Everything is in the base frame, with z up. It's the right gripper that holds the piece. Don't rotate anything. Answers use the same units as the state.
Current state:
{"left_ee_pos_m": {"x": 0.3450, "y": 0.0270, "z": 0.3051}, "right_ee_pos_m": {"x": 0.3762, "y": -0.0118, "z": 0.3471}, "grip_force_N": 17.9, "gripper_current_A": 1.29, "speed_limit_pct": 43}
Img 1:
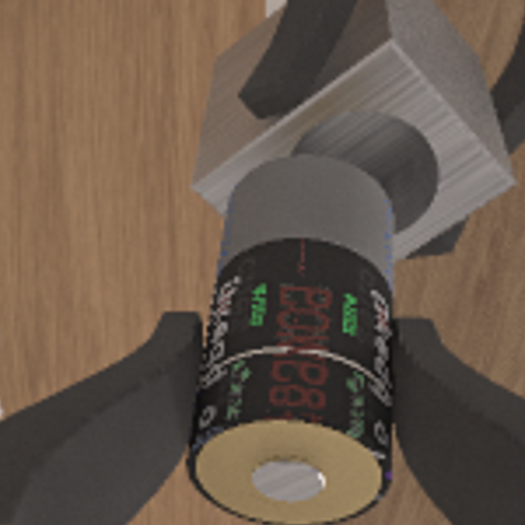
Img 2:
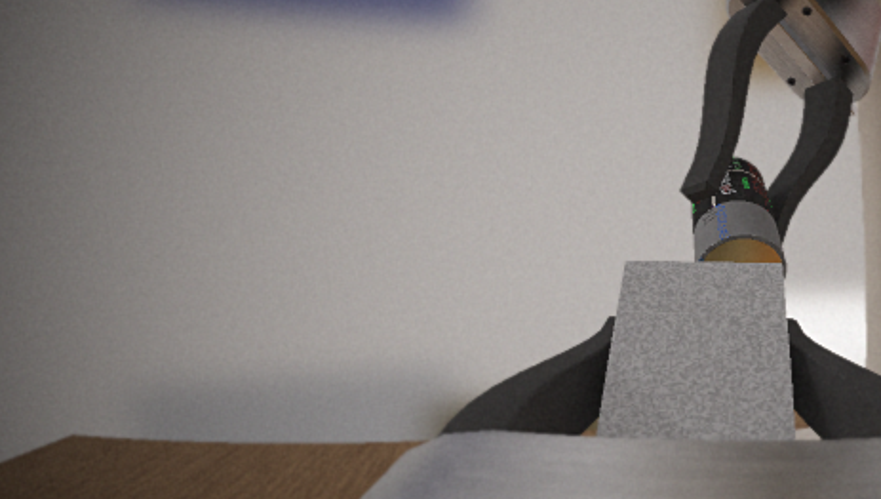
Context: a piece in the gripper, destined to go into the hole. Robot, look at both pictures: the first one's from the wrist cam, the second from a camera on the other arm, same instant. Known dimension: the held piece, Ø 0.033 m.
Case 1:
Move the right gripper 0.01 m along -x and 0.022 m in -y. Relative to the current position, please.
{"x": -0.0100, "y": -0.0220, "z": 0.0000}
